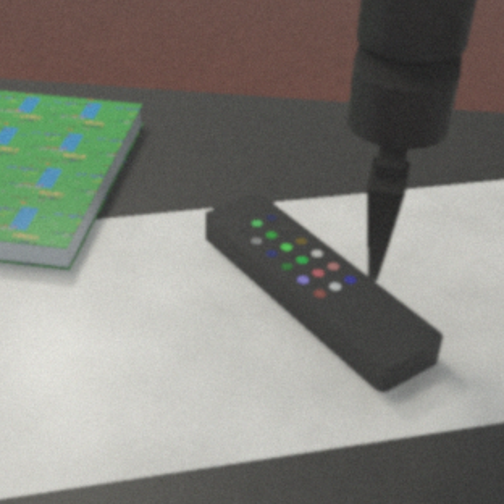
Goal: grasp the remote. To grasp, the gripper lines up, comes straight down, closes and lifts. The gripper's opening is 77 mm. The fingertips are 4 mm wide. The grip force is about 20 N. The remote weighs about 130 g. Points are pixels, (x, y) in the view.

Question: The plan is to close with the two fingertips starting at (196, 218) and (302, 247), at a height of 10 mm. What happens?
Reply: A finger hits the remote on the way in.
